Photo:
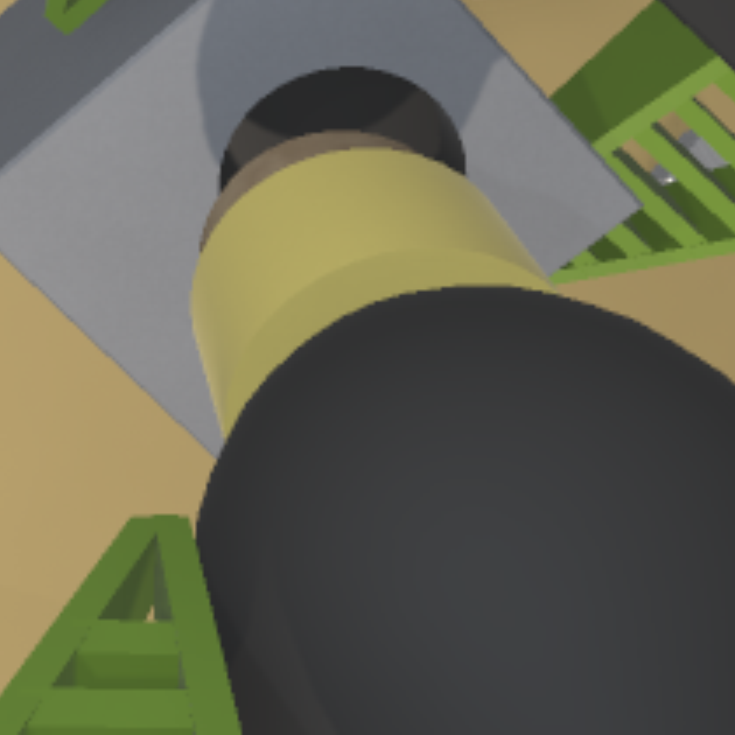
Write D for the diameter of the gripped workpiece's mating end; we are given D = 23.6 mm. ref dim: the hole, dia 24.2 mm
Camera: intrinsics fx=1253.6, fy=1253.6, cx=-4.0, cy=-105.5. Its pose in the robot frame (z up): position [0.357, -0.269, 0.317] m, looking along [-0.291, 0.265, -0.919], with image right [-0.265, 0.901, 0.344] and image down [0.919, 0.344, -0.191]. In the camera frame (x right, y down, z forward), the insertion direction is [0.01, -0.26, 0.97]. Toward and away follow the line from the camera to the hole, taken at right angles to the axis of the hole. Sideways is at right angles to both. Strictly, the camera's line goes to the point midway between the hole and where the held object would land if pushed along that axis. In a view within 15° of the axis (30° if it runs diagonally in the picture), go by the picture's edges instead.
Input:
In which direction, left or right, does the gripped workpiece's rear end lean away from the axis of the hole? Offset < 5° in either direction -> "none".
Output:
none

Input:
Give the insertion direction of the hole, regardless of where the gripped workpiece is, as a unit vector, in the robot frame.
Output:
[-0.52, 0.17, -0.84]

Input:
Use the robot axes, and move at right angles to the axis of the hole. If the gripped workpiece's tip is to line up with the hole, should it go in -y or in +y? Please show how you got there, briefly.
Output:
Move right ≈ 3.8 mm, along [-0.61, 0.61, 0.51]
Move away from the camera ≈ 1.8 mm, along [0.60, 0.77, -0.21]
y: 3.8 × 0.61 + 1.8 × 0.77 = 3.7 mm
Final answer: +y

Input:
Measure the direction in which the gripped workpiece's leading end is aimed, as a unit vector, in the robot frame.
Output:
[-0.54, 0.13, -0.83]

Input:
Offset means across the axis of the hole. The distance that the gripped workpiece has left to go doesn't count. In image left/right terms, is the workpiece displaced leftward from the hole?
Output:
Yes

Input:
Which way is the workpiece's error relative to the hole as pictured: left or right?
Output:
Left

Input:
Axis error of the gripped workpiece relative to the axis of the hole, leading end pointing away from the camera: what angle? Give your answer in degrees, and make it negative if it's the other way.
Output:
-3
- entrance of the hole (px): (342, 181)
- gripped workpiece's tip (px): (328, 244)
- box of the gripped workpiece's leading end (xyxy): [203, 131, 453, 350]
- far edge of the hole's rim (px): (391, 278)
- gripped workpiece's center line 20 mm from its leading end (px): (403, 394)
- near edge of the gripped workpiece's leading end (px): (277, 145)
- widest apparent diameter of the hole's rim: 250 px
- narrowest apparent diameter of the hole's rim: 220 px
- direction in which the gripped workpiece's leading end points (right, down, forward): [-0.02, -0.29, 0.96]
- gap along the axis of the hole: 11.4 mm
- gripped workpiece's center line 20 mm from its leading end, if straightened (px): (395, 386)
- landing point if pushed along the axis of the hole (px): (299, 182)
